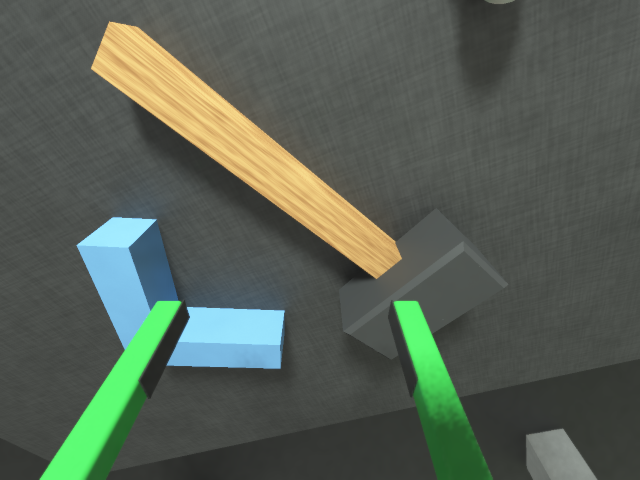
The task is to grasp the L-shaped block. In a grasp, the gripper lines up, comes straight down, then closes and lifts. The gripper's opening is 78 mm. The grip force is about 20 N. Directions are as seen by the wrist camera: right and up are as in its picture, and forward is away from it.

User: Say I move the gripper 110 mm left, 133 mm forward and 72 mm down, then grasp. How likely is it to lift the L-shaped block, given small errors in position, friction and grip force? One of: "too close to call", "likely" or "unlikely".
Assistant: unlikely

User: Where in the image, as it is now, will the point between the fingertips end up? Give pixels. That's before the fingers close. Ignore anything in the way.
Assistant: [176, 355]

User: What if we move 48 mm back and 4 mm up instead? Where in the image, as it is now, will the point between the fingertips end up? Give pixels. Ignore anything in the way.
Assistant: [264, 343]

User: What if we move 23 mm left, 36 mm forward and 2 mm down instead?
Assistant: [251, 294]
